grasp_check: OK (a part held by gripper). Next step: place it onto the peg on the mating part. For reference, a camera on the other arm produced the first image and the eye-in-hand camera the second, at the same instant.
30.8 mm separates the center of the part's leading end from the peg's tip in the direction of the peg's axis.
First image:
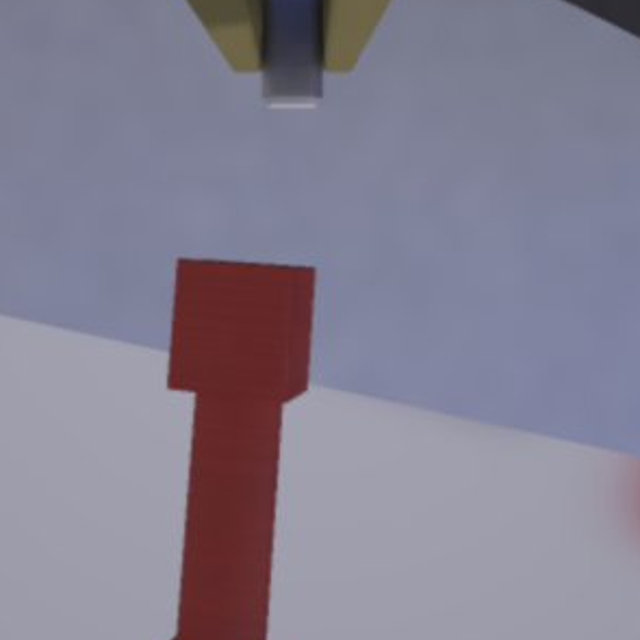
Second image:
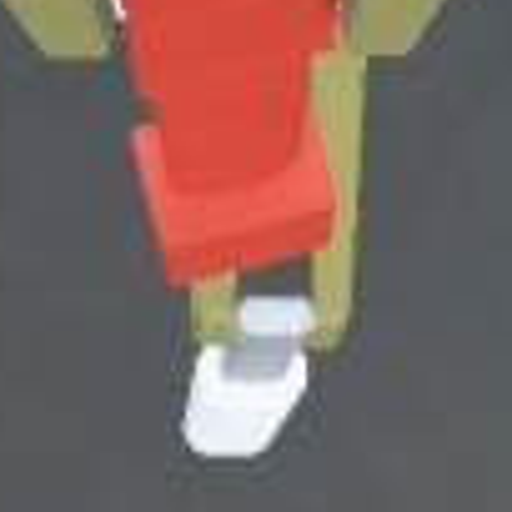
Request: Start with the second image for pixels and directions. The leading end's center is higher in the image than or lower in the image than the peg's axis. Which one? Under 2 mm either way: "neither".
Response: higher
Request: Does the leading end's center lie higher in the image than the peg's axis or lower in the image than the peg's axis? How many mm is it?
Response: higher, 8.0 mm
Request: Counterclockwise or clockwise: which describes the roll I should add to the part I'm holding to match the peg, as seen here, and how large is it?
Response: Clockwise, 15°.
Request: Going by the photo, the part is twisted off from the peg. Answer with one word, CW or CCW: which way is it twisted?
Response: CCW
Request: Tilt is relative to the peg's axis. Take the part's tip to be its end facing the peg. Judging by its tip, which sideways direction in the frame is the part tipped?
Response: Right
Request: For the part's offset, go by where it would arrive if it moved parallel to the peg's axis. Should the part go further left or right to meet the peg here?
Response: right
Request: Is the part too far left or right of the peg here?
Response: left
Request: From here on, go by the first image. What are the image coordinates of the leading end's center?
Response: (248,262)
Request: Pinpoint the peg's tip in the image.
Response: (292,105)
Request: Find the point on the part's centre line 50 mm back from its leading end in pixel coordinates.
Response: (227,542)
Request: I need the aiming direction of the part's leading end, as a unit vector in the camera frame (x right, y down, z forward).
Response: [0.07, -0.99, 0.08]
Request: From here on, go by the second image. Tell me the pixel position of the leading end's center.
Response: (236,212)
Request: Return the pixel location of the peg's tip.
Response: (277,313)
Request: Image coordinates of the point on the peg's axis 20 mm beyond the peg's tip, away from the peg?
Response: (289,287)
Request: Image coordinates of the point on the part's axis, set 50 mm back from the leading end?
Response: (231,99)
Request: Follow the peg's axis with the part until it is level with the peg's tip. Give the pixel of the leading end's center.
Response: (224,260)
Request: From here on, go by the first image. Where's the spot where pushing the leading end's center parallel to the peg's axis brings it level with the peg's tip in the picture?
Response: (249,97)
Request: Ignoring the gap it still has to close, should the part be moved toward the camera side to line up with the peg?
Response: No
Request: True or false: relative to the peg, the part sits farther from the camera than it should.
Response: False
